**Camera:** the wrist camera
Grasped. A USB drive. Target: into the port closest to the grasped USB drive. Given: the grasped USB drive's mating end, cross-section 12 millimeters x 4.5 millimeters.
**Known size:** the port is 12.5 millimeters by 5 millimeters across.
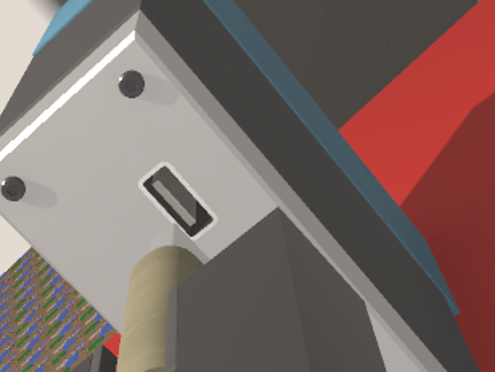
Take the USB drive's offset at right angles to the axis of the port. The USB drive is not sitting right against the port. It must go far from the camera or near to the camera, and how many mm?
Far from the camera, by 1.4 mm.
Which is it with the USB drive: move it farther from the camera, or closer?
Move it farther from the camera, 1.4 mm.
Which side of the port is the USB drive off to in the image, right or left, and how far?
Right, 2.2 mm
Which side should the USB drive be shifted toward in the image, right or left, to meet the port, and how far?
Left, 2.2 mm
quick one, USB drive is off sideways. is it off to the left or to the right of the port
to the right
